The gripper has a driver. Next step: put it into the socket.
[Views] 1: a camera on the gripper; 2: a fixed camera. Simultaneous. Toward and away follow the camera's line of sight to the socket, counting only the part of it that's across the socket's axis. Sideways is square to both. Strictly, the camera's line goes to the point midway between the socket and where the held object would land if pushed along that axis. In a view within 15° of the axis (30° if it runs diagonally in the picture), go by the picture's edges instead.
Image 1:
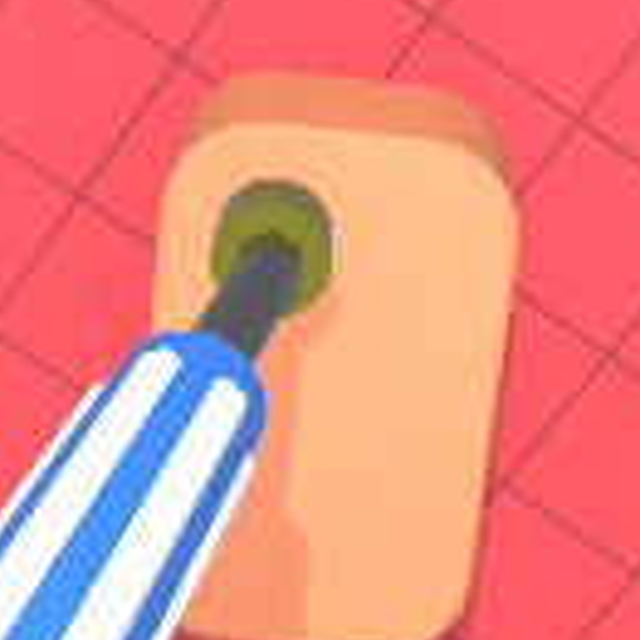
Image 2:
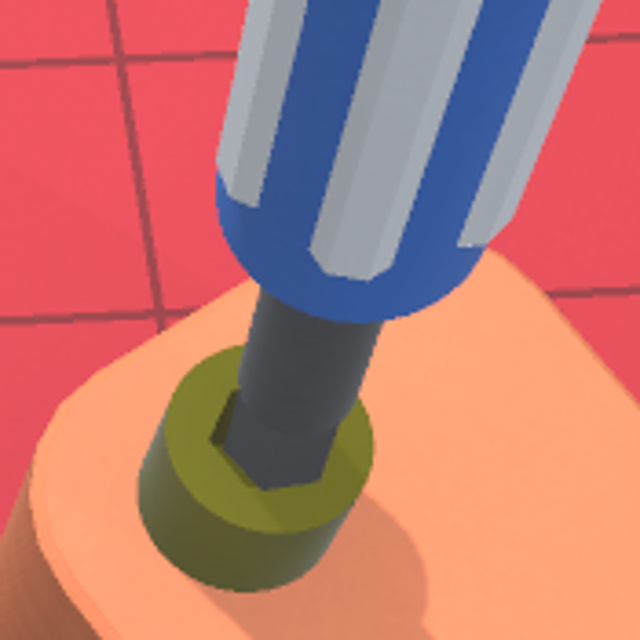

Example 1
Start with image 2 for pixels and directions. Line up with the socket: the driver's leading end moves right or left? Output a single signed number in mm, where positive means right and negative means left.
-0.6
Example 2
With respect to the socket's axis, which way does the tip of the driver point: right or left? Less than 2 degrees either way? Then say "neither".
Right
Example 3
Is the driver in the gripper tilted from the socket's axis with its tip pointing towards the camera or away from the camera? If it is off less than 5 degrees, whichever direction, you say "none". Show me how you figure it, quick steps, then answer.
If it were straight, the driver would be seen about 28° from end-on
It's seen about 21° from end-on
Its tail end leans 28 - 21 = 7° towards the camera, so its tip points away from the camera
=> Away
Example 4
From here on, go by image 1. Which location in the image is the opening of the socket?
(270, 262)
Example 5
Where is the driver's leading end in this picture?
(269, 270)
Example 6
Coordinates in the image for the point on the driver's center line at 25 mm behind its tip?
(214, 360)
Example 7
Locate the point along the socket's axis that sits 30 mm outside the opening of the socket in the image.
(253, 378)
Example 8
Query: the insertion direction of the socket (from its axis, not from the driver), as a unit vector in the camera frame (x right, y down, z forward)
[0.10, -0.33, 0.94]
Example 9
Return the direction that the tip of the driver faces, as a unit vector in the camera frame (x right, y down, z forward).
[0.24, -0.32, 0.92]
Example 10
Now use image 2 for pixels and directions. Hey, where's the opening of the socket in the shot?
(269, 437)
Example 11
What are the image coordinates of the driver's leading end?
(279, 442)
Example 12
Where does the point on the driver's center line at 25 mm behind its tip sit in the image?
(330, 274)
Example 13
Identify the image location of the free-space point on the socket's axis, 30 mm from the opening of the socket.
(400, 185)
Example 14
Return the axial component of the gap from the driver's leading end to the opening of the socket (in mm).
0.5
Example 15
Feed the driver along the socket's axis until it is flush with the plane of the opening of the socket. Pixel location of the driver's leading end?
(277, 446)
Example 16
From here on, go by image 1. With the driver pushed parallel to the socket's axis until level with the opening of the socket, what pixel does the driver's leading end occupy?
(269, 268)
